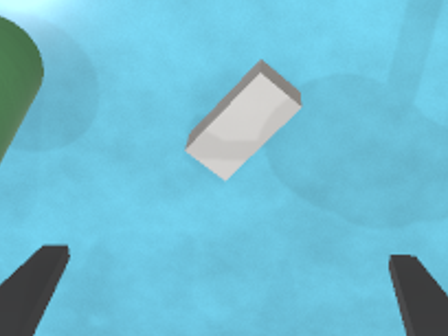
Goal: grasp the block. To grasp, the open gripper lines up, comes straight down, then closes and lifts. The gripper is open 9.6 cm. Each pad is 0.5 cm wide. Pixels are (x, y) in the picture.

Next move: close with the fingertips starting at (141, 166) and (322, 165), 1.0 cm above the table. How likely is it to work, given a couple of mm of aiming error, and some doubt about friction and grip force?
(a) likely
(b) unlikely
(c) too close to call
b
